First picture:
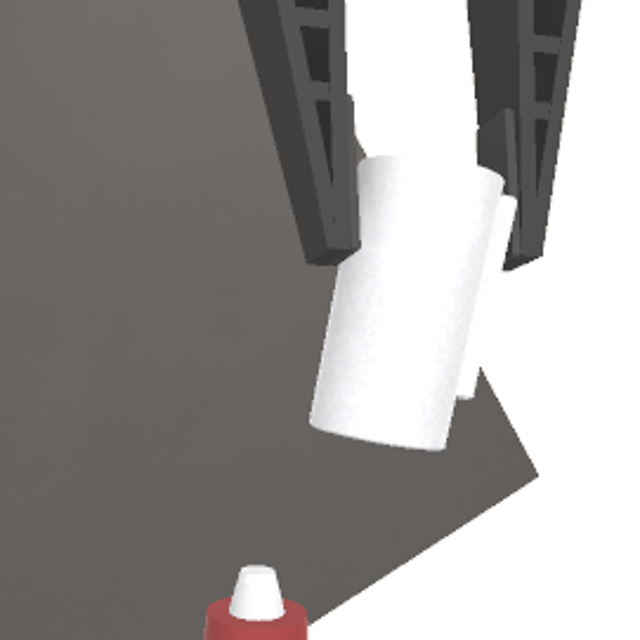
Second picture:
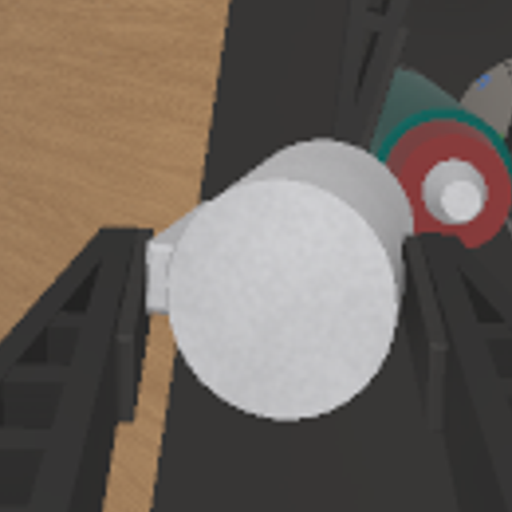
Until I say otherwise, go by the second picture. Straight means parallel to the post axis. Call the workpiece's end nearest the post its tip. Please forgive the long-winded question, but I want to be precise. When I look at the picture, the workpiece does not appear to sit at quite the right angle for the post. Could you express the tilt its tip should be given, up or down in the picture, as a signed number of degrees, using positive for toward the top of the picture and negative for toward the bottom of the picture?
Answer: +2°
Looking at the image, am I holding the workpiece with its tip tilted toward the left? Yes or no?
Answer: No
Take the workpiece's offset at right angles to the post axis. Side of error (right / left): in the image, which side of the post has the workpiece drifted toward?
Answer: Left
